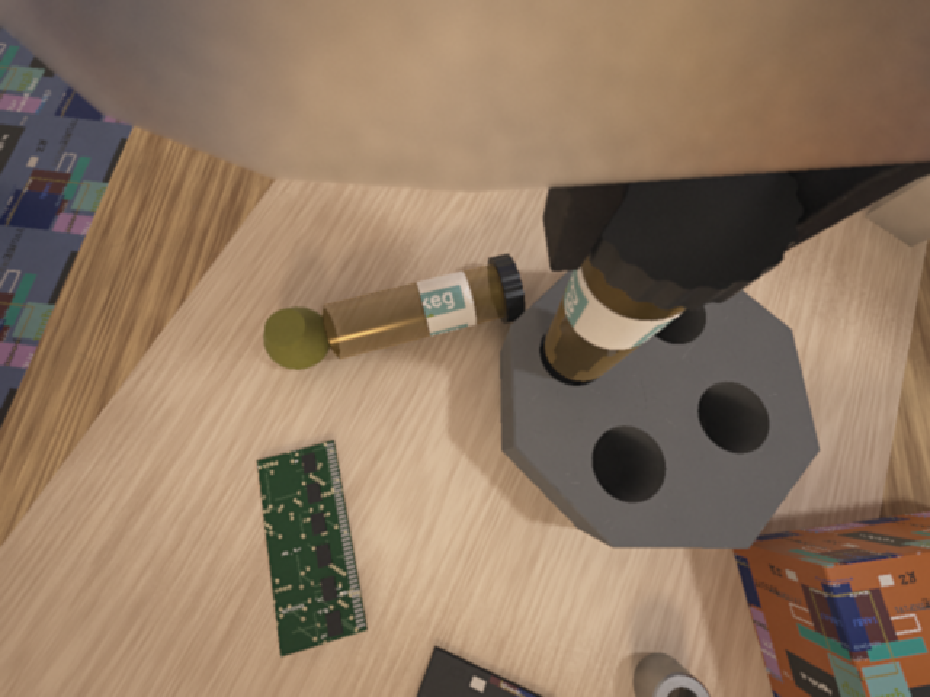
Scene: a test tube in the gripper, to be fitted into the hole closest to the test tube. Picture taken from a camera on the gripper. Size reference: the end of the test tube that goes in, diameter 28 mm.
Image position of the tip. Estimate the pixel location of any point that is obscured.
(579, 347)

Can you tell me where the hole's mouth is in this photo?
(573, 352)

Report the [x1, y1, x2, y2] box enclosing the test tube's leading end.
[548, 317, 611, 377]

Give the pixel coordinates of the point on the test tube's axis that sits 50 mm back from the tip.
(616, 298)

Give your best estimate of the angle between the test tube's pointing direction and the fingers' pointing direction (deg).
5 deg

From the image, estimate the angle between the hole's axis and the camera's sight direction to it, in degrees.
23 deg

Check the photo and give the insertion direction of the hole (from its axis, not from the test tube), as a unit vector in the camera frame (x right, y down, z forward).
[-0.02, 0.28, 0.96]

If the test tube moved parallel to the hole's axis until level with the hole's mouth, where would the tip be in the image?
(574, 352)

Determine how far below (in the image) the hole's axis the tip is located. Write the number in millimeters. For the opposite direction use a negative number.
0

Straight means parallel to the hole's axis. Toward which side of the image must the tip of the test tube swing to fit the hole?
Left

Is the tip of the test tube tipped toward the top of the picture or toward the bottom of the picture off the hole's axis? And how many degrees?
0 deg
